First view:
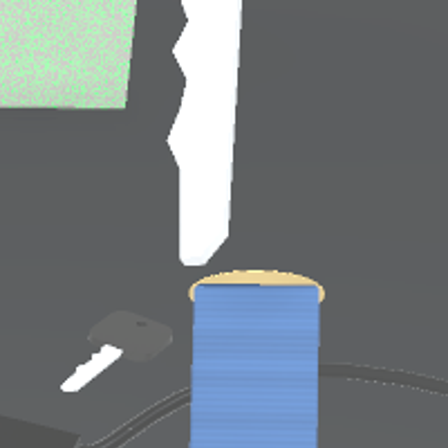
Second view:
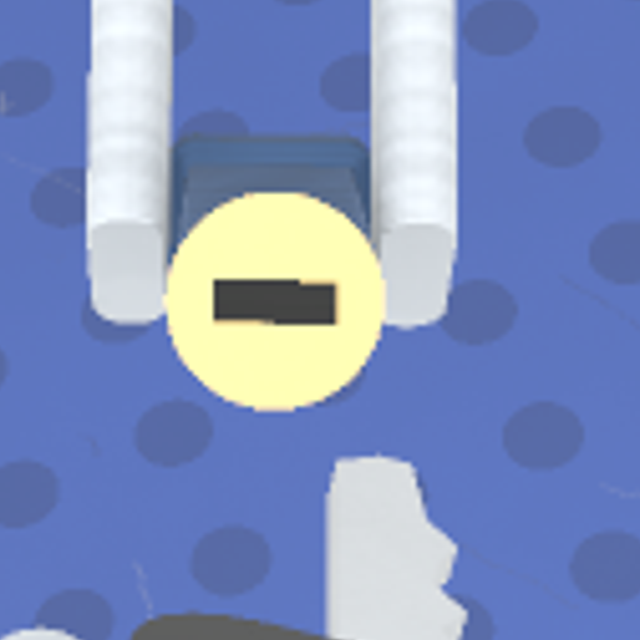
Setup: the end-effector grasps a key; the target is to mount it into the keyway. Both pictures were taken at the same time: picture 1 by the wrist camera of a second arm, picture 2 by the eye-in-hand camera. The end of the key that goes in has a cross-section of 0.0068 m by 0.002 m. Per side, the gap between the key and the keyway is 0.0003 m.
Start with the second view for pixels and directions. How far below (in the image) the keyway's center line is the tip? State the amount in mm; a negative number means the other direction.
8.8
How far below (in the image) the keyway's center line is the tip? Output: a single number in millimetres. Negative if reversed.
8.8
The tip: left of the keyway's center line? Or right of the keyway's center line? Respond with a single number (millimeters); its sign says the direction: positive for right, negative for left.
6.5
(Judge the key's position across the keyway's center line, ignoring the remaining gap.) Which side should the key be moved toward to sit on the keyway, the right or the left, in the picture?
left
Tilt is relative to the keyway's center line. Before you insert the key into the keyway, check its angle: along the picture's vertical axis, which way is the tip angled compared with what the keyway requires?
Up
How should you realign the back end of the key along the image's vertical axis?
Tilt it up
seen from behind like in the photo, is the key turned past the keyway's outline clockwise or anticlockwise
clockwise
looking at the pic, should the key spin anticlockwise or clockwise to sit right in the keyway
anticlockwise
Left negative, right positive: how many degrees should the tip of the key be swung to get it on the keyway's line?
-2°
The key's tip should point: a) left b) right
a
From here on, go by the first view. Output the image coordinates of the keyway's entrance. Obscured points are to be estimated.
[256, 295]
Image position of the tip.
[191, 261]
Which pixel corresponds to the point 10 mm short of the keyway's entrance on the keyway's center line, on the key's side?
[258, 193]
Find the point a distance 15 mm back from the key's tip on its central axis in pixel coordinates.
[200, 126]
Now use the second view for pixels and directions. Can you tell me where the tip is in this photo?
[389, 476]
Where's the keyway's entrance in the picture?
[275, 302]
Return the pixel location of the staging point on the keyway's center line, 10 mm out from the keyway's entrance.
[277, 334]
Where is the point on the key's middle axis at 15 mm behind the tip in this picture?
[394, 560]
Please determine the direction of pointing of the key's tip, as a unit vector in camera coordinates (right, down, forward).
[0.03, -0.39, 0.92]
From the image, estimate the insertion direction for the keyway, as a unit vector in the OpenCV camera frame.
[0.00, -0.33, 0.94]
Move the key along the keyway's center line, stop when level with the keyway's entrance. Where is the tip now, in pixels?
[384, 450]
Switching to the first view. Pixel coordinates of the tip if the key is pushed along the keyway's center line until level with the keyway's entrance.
[190, 323]
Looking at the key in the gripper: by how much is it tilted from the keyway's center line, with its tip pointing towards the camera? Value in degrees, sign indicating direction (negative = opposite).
4
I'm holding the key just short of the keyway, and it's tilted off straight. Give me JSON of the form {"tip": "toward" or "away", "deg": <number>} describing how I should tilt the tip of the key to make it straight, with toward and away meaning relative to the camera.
{"tip": "away", "deg": 4}
